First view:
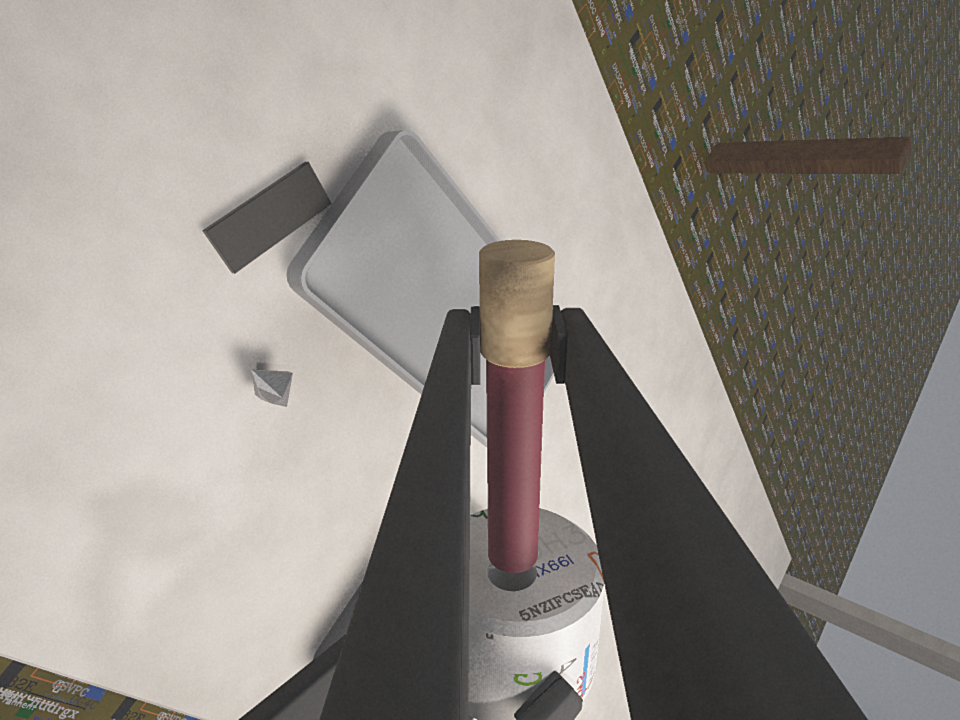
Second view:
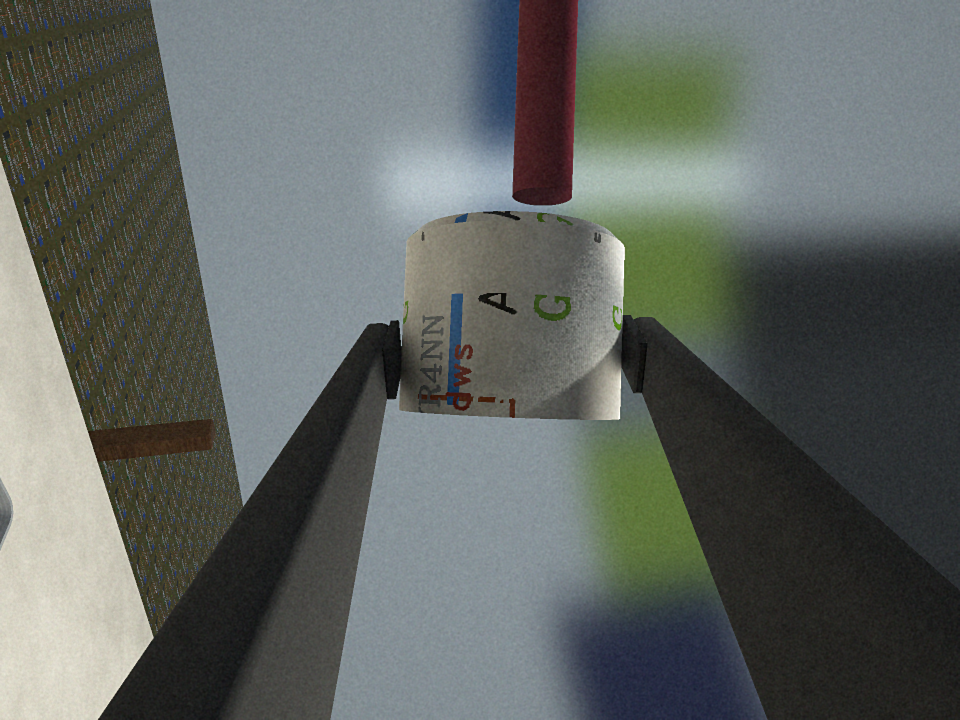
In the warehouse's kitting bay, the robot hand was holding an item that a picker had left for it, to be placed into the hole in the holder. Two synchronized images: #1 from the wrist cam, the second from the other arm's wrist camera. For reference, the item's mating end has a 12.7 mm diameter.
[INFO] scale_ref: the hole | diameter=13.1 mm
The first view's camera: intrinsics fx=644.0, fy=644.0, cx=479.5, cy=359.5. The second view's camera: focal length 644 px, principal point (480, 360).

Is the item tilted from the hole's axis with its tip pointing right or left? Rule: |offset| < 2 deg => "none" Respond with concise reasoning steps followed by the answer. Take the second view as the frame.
Tip at (541, 196)
30 mm back along its center line: (546, 59)
If it were straight, that would be at (546, 59)
The difference has a component of 0.0 px right
At about 4.68 px/mm, that's 0.0 / 4.68 = 0.0 mm
Its back end leans asin(0.0 / 30) = 0° that way
Answer: none
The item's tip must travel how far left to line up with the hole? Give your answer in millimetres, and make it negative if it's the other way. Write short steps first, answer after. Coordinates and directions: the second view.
Tip at (541, 196), hole at (533, 234)
Gap along the axis ≈ 7.9 mm
Pushed straight in, it lands at (540, 233)
Its miss has a component of 7.5 px right
Scale that way ≈ 4.73 px/mm
Offset = 7.5 / 4.73 = 1.6 mm
Answer: 1.6
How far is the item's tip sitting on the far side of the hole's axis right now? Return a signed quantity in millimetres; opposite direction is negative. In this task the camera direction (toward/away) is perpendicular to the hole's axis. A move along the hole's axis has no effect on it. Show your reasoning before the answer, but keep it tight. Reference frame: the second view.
The second view: tip at (541, 196), hole at (533, 234)
The first view: tip at (512, 554), hole at (512, 571)
Let g be the gap along the axis, d the offset away from the second view's camera, and s the offset to the right in the second view
s ≈ 1.6 mm
In the second view it looks 7.9 mm out along the axis: 0.97 g - 0.24 d = 7.9
In the first view it looks 0.1 mm across the axis (right is positive): 0.87 d + 0.5 s = 0.1
Solving: g = 7.9 mm, d = -0.8 mm
Answer: -0.8
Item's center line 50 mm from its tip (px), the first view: (515, 383)
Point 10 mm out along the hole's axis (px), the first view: (512, 543)
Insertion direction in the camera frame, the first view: [0.01, 0.89, 0.46]
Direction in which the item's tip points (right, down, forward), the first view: [0.01, 0.89, 0.46]
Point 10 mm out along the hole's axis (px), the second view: (534, 188)
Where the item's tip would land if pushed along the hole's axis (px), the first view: (512, 576)
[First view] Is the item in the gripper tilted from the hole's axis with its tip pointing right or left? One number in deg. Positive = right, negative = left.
0
